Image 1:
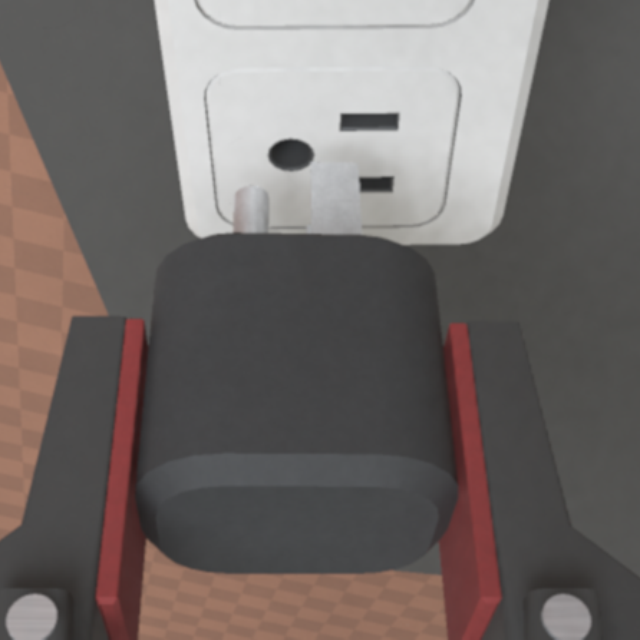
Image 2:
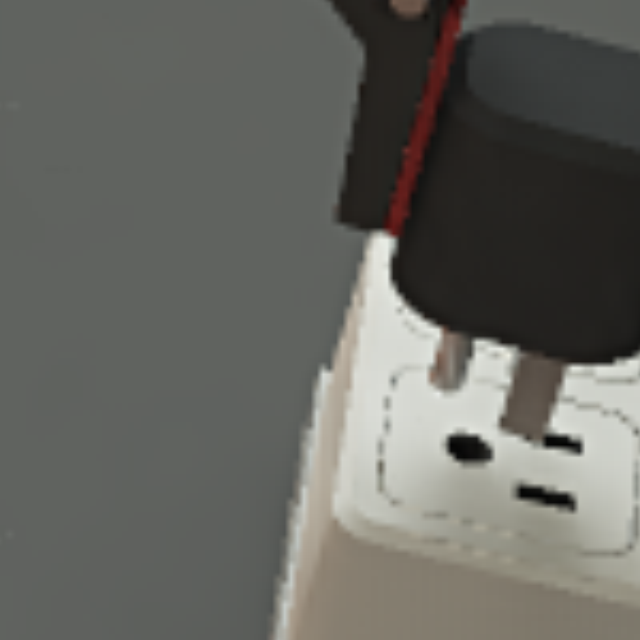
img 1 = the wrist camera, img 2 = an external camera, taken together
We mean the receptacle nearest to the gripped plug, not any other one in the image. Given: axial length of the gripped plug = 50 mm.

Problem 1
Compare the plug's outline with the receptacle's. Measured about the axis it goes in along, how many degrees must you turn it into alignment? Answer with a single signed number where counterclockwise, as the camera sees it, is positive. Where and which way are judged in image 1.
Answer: +2.6 degrees

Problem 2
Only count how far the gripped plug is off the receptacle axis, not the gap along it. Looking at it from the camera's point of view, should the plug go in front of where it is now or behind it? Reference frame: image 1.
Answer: behind

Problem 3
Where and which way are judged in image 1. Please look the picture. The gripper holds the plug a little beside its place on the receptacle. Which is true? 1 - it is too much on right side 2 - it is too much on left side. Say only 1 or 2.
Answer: 2

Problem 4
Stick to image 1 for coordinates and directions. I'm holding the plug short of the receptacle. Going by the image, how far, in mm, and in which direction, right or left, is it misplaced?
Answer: 5.5 mm, left

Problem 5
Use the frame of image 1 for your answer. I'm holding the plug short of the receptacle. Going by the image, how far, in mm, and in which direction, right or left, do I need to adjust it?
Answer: 5.5 mm, right
